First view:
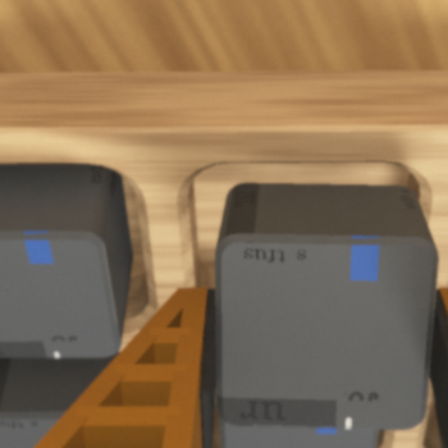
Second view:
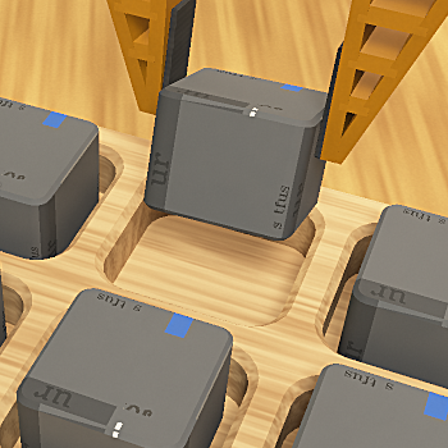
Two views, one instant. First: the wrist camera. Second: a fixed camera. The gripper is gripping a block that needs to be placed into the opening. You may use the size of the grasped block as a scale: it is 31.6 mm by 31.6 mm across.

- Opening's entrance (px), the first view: [302, 255]
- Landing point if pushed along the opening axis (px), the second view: [229, 232]
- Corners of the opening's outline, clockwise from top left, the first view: [185, 170], [426, 169], [402, 327], [197, 328]
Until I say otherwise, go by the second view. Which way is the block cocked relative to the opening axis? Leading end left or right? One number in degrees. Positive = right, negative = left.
-3.7
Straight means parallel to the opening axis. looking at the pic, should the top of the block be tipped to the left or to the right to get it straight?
left
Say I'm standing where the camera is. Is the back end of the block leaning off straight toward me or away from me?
Away
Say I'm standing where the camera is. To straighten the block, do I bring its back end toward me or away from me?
Toward
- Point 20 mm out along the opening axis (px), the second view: [220, 167]
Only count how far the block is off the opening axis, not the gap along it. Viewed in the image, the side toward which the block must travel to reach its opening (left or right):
Left
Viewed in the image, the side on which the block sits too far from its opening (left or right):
Right
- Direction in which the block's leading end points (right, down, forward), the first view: [0.03, -0.36, 0.93]
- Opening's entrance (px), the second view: [212, 240]
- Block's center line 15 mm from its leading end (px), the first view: [322, 309]
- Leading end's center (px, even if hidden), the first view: [319, 270]
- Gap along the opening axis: 7.7 mm
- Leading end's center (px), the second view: [232, 205]
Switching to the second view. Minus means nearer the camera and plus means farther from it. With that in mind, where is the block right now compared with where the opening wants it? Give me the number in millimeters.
+3.3 mm
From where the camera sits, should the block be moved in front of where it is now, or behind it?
in front
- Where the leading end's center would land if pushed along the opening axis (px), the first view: [317, 238]
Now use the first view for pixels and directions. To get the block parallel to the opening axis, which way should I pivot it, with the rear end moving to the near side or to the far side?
Far side
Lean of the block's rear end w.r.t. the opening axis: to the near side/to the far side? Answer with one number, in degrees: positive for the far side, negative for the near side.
-22.1
